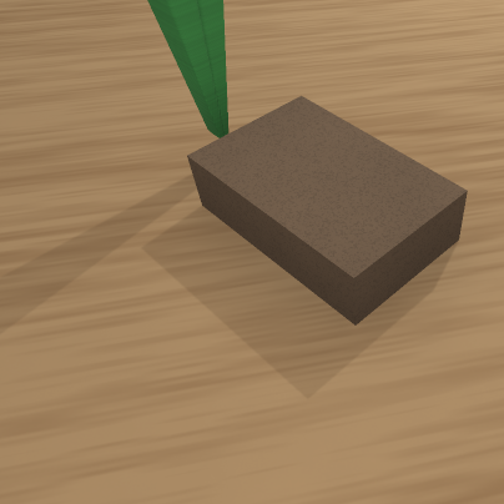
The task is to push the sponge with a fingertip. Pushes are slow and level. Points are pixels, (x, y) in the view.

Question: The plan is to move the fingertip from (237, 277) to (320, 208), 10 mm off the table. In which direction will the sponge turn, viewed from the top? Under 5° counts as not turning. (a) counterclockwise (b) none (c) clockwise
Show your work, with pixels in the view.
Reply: In the view, it goes mostly right.
The center of mass is at (325, 198). Projected to the push's height, it's at (326, 206).
The push's line passes through the center of mass.
Pushing right, through the center of mass, slides it with almost no turn.
Answer: b
